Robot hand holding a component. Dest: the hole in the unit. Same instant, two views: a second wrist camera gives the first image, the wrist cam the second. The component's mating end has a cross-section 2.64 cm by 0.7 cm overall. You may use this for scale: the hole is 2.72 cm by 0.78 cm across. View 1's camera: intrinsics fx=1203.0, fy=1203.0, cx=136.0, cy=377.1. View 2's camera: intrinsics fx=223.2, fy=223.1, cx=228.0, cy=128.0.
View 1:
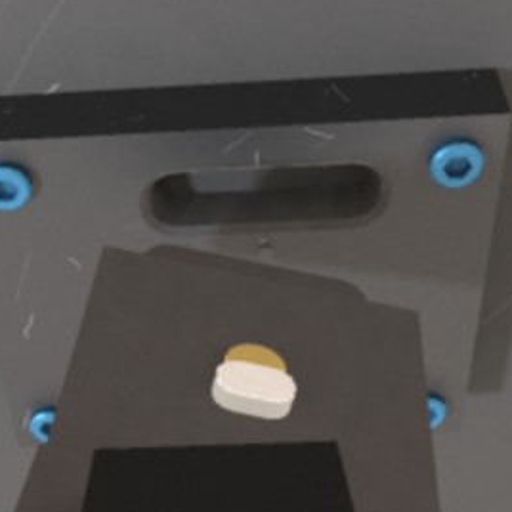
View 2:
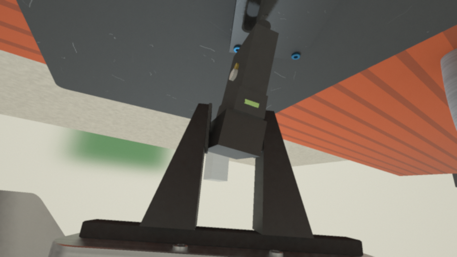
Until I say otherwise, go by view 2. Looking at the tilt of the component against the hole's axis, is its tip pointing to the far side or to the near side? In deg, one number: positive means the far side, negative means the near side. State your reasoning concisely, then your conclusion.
If it were straight, the component would be seen about 48° from end-on
It's seen about 52° from end-on
Its tail end leans 52 - 48 = 4° to the far side, so its tip points to the near side
=> -4

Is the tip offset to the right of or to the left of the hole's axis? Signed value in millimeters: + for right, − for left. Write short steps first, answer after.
Tip at (256, 34), hole at (252, 14)
Gap along the axis ≈ 11.9 mm
Pushed straight in, it lands at (257, 17)
Its miss has a component of 4.5 px right
Scale that way ≈ 1.79 px/mm
Offset = 4.5 / 1.79 = 2.5 mm
=> 2.5

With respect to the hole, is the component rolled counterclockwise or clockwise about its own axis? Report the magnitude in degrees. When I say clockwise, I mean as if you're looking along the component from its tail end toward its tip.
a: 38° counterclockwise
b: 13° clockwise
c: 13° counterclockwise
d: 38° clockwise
b

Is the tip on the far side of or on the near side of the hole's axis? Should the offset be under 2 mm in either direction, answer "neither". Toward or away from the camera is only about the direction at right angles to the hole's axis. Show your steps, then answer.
View 2: tip at (256, 34), hole at (252, 14)
View 1: tip at (251, 287), hole at (264, 200)
Let g be the gap along the axis, d the offset away from view 2's camera, and s the offset to the right in view 2
s ≈ 2.5 mm
In view 2 it looks 10.0 mm out along the axis: 0.69 g + 0.72 d - 0.01 s = 10.0
In view 1 it looks -2.2 mm across the axis (right is positive): -0.99 d + 0.1 s = -2.2
Solving: g = 11.9 mm, d = 2.5 mm
=> Far side

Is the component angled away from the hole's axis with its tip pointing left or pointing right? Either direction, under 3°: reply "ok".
Right

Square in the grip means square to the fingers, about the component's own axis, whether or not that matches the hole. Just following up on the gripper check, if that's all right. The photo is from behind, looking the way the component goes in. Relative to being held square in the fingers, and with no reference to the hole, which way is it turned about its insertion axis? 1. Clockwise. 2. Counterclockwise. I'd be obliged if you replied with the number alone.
1

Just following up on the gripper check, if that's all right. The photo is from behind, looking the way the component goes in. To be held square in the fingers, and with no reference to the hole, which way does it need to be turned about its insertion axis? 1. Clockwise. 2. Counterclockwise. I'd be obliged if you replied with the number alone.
2

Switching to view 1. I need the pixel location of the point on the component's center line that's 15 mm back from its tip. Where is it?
(244, 367)

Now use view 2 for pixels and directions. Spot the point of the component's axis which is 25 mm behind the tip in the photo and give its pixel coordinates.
(246, 75)

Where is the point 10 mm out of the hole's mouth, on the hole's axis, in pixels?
(252, 28)

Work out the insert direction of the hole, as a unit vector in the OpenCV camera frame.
[0.07, -0.94, 0.32]

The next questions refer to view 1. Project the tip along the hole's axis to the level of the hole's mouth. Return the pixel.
(247, 220)

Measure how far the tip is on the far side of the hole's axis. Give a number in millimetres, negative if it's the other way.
2.8

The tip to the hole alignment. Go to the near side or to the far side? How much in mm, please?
2.8 mm to the near side
